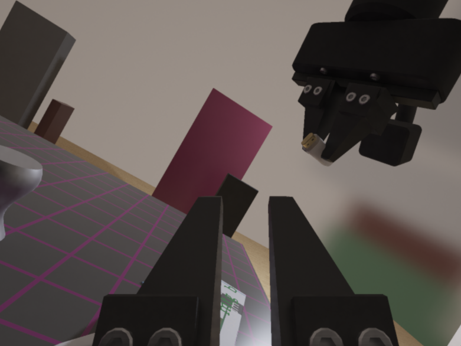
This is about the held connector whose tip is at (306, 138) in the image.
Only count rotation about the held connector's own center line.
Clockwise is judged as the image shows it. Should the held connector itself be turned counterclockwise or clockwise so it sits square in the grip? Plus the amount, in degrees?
20 deg counterclockwise

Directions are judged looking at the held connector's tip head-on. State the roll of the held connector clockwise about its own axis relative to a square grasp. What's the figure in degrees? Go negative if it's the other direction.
20

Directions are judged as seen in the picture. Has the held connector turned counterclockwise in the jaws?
no
